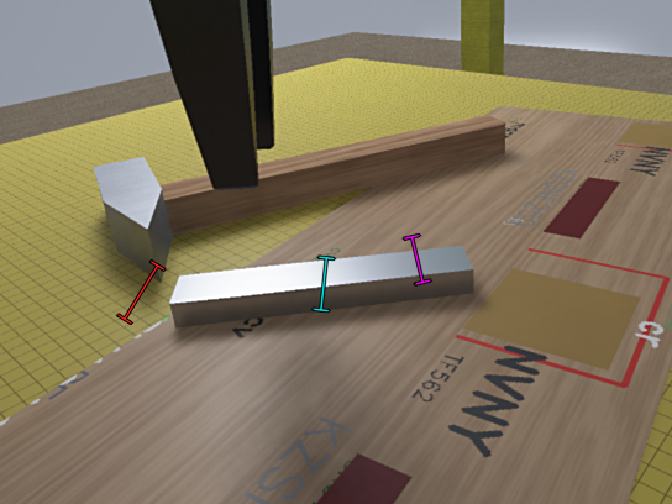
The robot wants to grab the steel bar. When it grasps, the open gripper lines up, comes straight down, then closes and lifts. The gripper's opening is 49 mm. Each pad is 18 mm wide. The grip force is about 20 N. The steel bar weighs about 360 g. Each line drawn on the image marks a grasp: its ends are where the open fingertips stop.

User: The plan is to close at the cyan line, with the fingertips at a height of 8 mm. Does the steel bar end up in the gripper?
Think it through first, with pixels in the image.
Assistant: Open fingertips: (326, 257) and (321, 309)
Way in: clear.
The fingers overlap it by 5 mm from their tips.
Width at the pads: 25 mm
Once gripped, the pads press on it head-on.
Weight: about 360 g
Center of mass: (325, 284), 1 mm horizontally from the middle of where it's gripped
The pads can hold that.
Answer: Yes.
